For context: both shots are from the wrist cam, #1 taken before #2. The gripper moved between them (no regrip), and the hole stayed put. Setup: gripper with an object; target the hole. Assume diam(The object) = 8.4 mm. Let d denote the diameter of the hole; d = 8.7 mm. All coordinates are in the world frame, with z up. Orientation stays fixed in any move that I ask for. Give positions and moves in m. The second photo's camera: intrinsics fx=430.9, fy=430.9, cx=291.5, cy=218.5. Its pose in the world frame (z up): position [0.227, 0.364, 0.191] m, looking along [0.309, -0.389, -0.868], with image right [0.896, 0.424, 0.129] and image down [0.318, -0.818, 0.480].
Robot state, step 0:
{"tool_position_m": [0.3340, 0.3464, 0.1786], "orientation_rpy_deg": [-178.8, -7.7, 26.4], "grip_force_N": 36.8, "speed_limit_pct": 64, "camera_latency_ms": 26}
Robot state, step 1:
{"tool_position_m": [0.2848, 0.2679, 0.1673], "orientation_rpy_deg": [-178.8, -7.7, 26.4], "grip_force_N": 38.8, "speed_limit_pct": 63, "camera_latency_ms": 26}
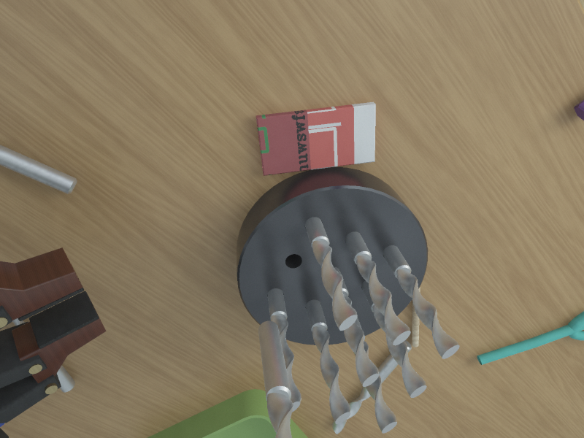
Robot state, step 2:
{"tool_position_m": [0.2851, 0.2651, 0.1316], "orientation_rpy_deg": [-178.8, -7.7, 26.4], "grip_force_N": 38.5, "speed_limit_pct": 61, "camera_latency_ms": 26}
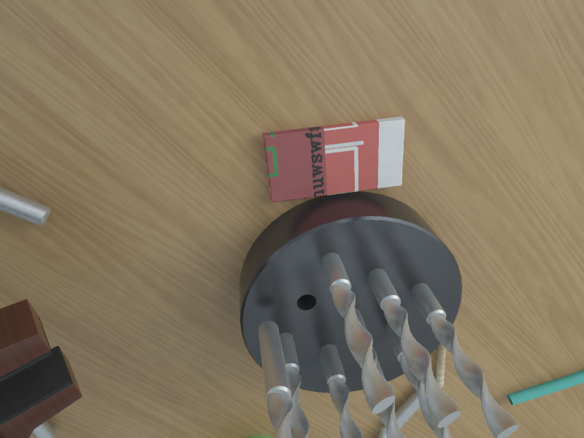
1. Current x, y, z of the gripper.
[0.2851, 0.2651, 0.1316]
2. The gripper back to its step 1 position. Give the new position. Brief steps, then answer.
Now at [0.2851, 0.2651, 0.1316]
Move by [-0.0003, 0.0028, 0.0357]
x: 0.2851 - 0.0003 = 0.2848
y: 0.2651 + 0.0028 = 0.2679
z: 0.1316 + 0.0357 = 0.1673
Answer: [0.2848, 0.2679, 0.1673]
